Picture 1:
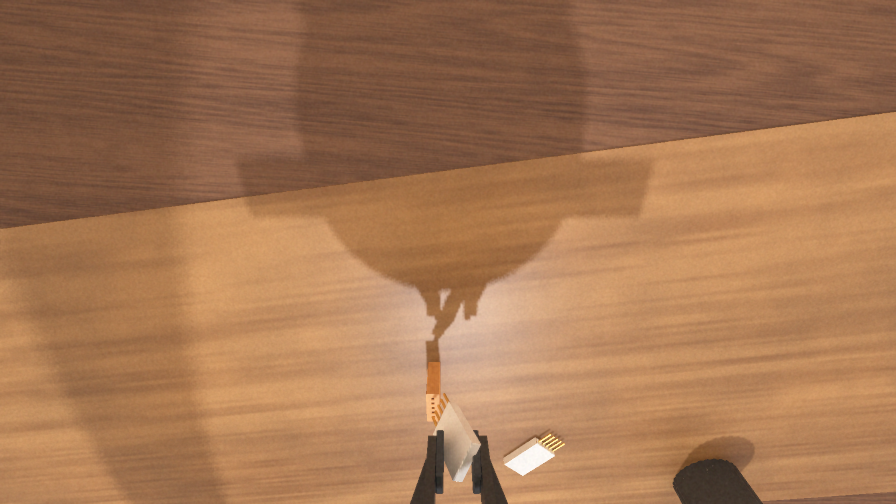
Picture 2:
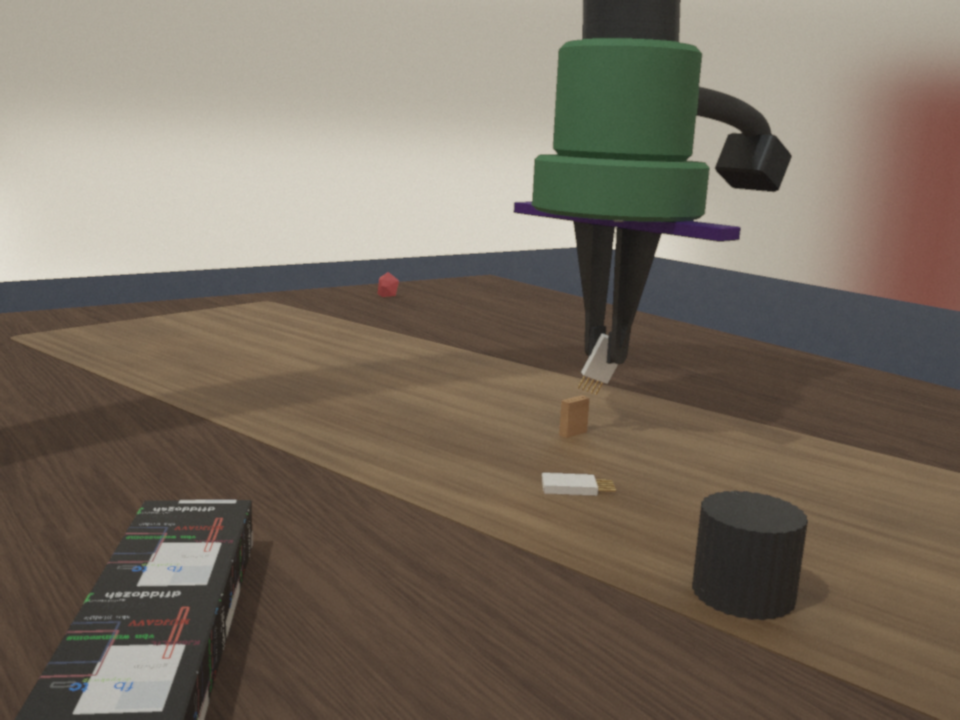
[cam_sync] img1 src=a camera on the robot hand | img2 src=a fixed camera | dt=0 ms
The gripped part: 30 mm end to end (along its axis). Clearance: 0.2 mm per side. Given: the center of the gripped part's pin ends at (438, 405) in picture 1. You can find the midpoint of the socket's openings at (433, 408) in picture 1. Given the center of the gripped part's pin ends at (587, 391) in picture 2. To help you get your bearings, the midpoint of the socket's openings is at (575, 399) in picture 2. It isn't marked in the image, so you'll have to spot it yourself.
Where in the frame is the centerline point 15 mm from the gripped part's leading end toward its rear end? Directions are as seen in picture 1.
(451, 431)
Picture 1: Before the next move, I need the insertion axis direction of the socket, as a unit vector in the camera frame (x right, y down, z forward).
[0.00, -0.46, 0.89]
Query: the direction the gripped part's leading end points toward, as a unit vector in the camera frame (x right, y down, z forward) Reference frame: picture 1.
[-0.32, -0.24, 0.92]
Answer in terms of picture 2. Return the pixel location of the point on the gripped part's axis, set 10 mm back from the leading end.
(596, 374)
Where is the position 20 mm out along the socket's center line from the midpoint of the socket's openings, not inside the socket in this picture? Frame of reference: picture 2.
(578, 359)
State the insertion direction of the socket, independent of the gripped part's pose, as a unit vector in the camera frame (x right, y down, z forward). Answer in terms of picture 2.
[-0.04, 0.97, 0.25]
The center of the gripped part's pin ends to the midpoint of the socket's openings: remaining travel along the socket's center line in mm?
3.5 mm
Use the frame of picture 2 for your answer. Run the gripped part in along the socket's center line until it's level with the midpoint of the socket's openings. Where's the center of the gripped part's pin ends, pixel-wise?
(586, 398)
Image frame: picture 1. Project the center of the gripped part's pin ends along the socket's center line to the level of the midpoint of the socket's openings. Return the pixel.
(438, 398)
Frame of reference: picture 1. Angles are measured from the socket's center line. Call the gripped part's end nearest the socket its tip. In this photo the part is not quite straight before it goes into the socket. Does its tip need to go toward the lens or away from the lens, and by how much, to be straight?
Toward the lens, 14°
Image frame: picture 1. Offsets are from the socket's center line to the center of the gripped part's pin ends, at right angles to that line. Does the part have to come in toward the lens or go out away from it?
out
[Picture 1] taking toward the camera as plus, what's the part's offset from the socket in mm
+5.6 mm
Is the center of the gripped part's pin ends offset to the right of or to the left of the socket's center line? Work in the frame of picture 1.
Right
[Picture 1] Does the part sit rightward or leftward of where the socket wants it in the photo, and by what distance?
Rightward, 2.0 mm
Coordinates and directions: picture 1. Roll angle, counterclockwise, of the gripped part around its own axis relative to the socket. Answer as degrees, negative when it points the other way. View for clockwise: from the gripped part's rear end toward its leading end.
-29
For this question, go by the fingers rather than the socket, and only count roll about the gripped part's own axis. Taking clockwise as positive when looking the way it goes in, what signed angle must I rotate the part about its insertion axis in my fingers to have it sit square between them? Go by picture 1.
-26°
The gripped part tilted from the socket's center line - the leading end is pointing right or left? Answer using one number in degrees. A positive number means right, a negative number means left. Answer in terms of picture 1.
-18
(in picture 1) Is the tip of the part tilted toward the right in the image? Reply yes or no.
no
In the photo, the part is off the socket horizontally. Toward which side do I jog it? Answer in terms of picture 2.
The left side
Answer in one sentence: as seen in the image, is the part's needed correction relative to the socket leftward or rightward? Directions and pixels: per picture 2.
Its needed correction is leftward.
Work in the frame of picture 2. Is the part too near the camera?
No
